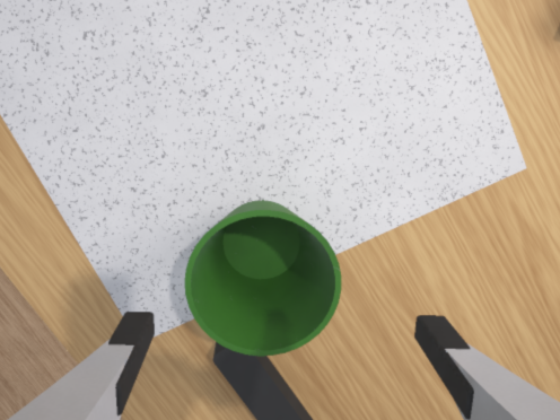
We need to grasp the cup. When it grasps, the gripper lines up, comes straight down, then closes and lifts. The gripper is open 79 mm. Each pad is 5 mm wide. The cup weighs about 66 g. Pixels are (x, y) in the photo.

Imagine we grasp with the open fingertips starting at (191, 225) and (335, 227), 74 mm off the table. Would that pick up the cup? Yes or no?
No
